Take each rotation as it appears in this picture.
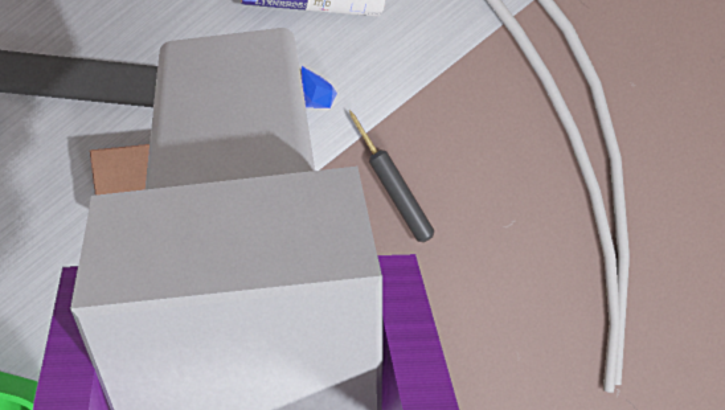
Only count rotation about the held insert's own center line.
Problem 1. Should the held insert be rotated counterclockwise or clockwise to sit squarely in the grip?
Clockwise
